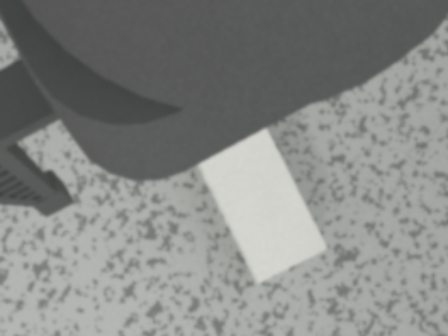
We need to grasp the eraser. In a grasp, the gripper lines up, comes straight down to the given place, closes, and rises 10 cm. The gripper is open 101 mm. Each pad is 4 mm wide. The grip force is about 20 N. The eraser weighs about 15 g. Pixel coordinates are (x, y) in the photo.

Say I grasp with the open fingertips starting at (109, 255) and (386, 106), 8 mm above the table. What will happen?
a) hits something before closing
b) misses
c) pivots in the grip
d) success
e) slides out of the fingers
d
